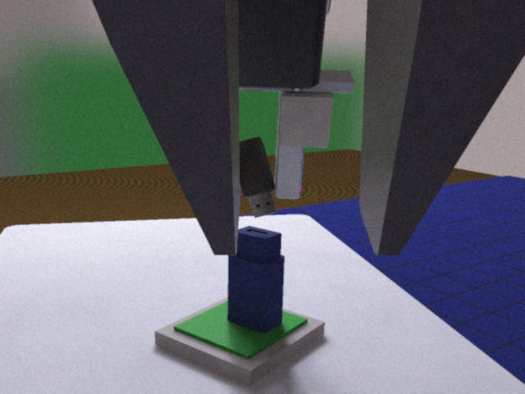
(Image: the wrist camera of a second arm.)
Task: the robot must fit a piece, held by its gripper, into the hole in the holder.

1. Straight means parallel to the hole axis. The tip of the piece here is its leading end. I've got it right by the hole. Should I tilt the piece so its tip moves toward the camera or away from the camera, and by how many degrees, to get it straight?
Tip away from the camera, 14°

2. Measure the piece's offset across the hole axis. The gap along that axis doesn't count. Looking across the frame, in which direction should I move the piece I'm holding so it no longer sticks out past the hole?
To the left.

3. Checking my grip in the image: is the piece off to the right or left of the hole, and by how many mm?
Right, 4.4 mm

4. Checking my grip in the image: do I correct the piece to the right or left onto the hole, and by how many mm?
Left, 4.4 mm

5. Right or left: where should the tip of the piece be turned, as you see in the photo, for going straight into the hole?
left

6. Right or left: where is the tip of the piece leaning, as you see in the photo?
right

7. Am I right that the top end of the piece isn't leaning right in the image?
Yes
